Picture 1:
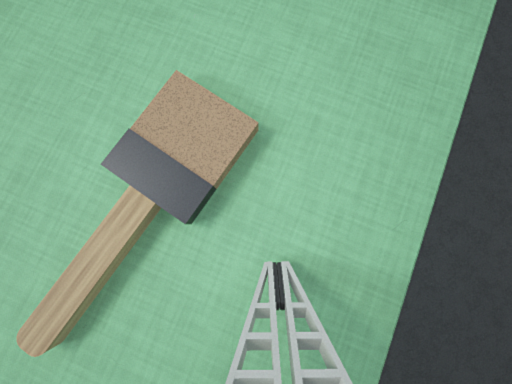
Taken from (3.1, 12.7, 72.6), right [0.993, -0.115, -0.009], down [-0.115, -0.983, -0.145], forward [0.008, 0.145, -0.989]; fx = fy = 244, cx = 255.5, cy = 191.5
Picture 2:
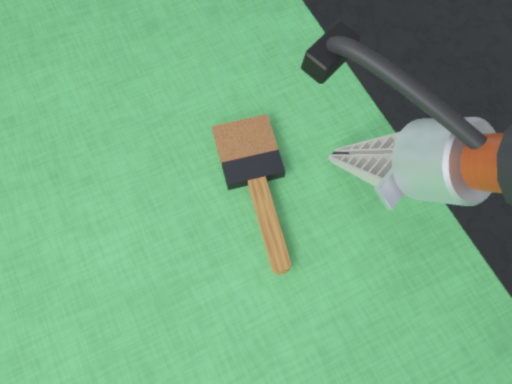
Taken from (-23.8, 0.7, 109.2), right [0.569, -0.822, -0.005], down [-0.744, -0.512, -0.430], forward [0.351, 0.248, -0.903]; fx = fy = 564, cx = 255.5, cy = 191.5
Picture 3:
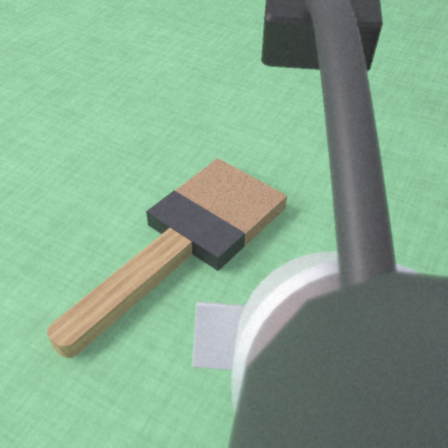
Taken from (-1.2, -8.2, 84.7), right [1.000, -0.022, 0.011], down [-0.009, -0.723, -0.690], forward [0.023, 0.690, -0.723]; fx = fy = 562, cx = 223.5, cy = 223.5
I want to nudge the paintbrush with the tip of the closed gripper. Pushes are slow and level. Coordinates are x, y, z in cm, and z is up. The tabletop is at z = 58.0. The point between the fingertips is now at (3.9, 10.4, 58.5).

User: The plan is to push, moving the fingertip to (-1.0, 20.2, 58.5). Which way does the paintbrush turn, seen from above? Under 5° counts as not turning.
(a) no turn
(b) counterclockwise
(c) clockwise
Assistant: b

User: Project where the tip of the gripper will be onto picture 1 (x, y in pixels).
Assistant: (178, 112)

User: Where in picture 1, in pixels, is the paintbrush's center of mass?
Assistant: (154, 186)
